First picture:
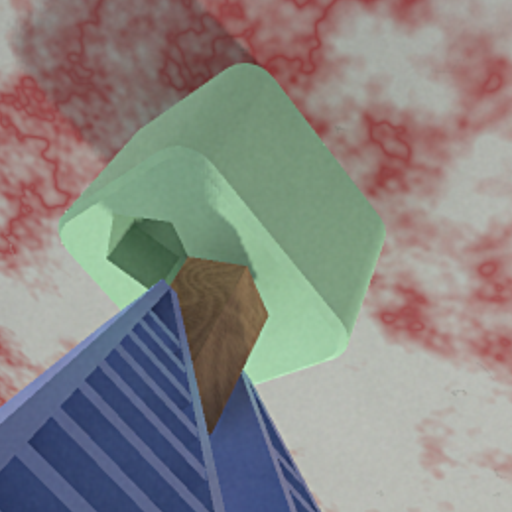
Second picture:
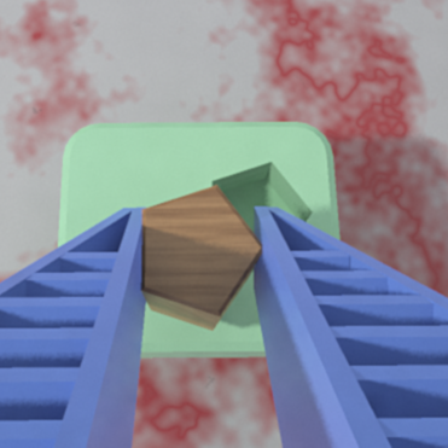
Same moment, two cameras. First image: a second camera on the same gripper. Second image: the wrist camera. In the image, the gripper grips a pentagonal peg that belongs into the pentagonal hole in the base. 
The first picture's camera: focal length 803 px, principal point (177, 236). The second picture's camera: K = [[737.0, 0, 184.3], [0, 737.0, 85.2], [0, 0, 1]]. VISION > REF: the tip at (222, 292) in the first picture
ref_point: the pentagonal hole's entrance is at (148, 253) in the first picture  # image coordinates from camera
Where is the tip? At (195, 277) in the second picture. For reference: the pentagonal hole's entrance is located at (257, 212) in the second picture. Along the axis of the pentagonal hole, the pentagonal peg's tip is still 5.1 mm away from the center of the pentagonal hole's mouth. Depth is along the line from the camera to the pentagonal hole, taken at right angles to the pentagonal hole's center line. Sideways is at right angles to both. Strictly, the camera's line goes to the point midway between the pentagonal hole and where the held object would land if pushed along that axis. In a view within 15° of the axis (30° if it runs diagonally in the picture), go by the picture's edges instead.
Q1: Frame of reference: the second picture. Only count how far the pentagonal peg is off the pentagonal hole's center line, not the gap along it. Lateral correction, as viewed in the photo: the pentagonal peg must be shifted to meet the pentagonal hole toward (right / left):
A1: Right
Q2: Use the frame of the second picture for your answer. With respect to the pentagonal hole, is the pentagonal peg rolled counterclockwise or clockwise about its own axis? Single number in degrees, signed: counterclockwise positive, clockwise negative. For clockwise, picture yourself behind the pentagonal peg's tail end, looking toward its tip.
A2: 0
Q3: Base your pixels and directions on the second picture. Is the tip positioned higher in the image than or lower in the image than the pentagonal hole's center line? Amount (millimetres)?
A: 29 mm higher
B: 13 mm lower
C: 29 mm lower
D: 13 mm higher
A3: B
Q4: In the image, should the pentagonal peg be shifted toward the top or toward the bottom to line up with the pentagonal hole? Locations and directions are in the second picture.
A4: Toward the top
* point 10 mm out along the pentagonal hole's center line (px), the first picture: (127, 283)
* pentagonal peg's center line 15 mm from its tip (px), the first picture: (193, 343)
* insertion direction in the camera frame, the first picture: [0.39, -0.57, 0.73]
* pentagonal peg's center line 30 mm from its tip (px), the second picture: (196, 249)
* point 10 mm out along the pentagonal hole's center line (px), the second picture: (261, 201)
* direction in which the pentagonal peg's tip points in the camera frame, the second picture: [0.00, 0.37, 0.93]
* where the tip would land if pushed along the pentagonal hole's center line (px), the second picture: (194, 280)
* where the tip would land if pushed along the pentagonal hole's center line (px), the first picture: (231, 276)
